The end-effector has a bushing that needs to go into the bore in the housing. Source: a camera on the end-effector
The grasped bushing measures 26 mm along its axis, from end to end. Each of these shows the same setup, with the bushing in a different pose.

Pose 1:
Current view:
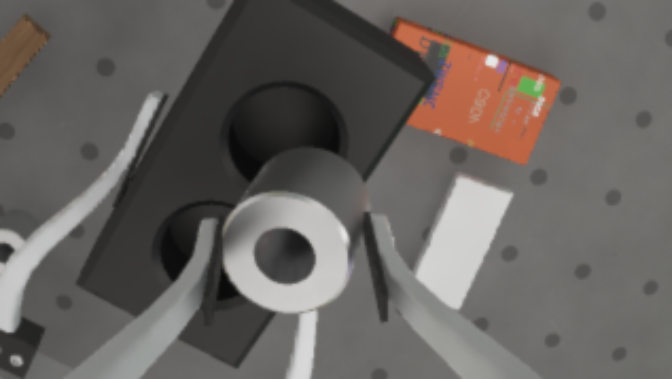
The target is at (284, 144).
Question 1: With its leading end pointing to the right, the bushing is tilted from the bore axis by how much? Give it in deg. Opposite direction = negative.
12
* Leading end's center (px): (310, 203)

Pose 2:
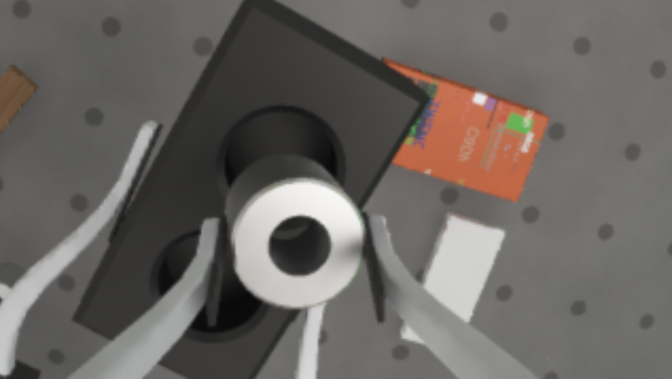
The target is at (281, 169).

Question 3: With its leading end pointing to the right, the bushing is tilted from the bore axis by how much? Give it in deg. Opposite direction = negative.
-5
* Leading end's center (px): (284, 212)

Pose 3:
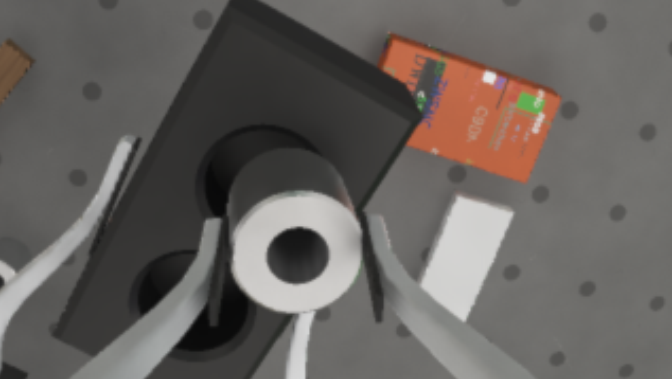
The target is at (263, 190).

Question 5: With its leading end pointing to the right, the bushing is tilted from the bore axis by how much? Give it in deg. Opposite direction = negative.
-4
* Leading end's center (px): (287, 204)

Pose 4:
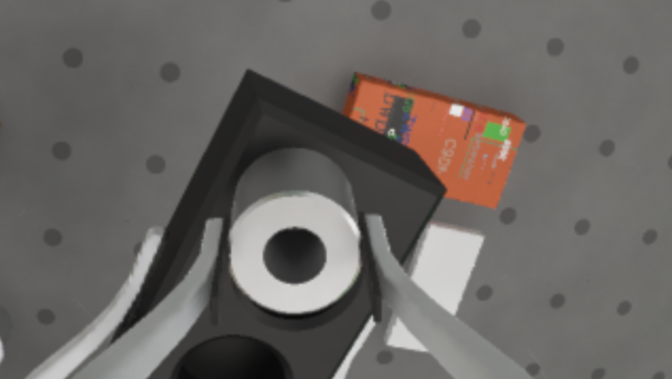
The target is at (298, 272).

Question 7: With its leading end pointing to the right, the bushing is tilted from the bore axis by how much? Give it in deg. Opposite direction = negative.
6
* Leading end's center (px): (293, 204)

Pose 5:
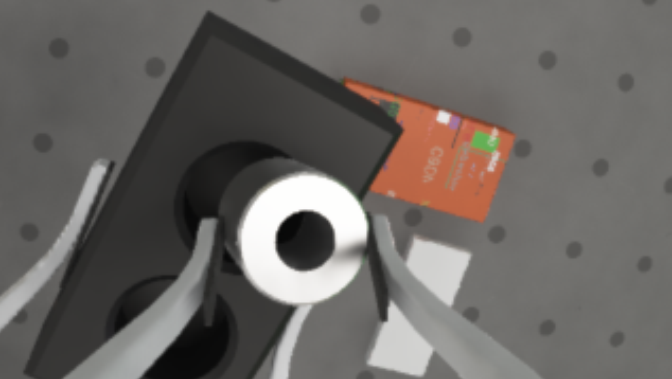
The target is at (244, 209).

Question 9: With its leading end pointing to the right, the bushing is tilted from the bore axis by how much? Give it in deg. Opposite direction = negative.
-9
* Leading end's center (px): (277, 217)

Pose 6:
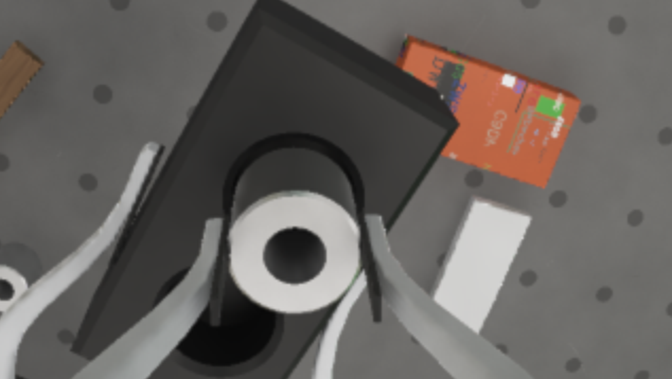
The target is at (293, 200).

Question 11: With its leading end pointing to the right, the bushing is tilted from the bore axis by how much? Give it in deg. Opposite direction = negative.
0
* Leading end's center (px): (293, 204)

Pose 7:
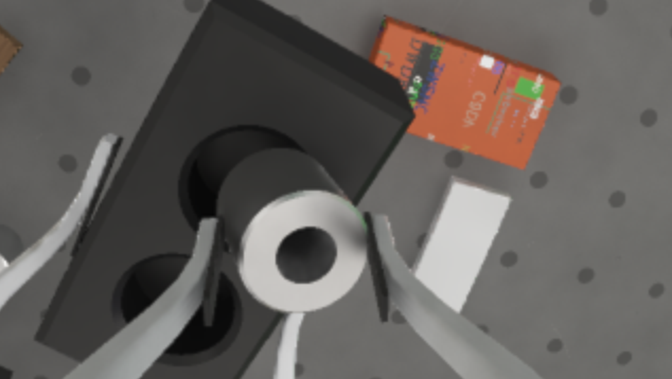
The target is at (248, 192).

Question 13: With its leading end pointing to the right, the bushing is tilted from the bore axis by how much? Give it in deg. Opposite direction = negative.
-13
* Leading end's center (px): (275, 204)
